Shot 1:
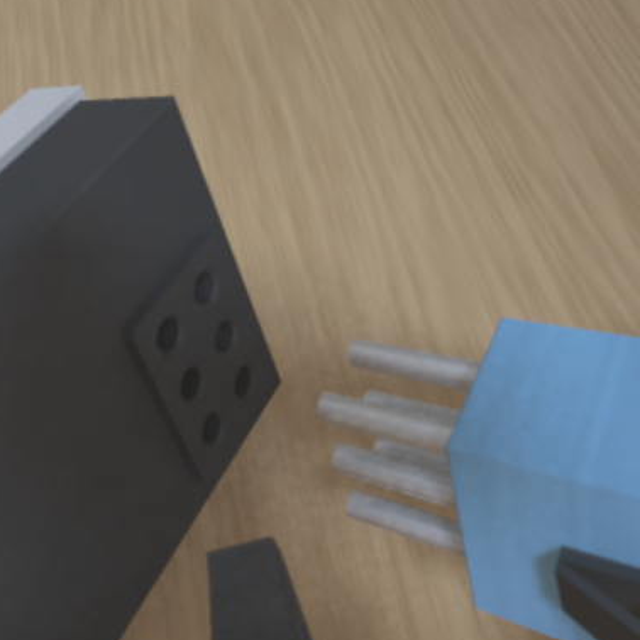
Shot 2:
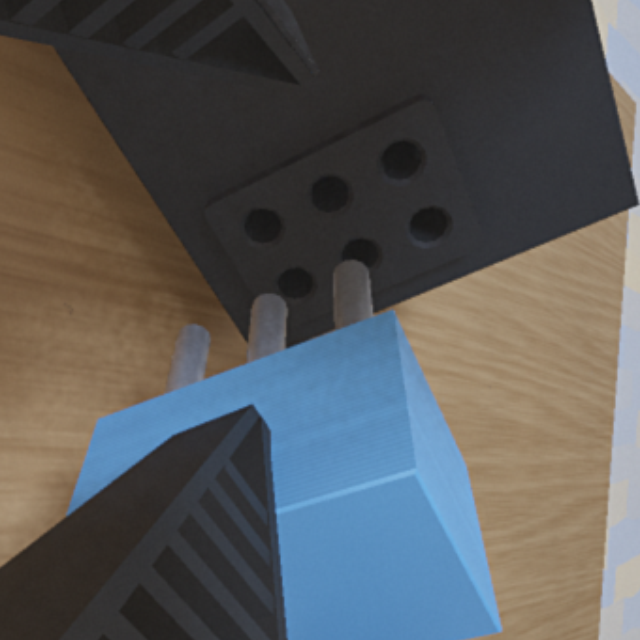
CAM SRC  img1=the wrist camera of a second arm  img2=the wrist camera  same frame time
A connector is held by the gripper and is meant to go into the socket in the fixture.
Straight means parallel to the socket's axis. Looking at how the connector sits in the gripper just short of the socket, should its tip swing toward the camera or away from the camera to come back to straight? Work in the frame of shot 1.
Its tip should swing 2° away from the camera.

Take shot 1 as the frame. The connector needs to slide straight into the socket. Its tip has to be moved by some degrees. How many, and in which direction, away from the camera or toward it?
2 degrees, away from the camera.
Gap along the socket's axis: 24.3 mm
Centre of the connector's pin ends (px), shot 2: [288, 340]
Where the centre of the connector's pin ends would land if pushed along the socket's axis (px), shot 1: [229, 396]
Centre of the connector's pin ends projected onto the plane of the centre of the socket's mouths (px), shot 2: [290, 257]
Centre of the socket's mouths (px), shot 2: [345, 227]
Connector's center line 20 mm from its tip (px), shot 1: [483, 464]
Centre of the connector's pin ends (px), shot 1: [353, 429]

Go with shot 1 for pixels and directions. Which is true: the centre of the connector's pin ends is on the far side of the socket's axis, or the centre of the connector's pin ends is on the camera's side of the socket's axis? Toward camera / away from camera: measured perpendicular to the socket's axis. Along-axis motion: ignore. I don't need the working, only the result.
Far side

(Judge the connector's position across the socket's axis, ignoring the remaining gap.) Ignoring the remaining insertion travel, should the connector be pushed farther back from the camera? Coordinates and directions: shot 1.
No.

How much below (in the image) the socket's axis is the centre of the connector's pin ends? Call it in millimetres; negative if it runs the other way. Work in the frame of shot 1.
5.5
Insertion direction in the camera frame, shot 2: [0.04, -0.63, 0.78]
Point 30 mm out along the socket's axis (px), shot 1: [372, 398]
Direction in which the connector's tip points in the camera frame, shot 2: [0.05, -0.65, 0.76]
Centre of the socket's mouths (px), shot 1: [210, 360]

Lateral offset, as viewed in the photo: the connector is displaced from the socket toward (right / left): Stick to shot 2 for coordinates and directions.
Left

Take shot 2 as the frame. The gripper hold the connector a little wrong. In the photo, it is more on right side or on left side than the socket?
Left side
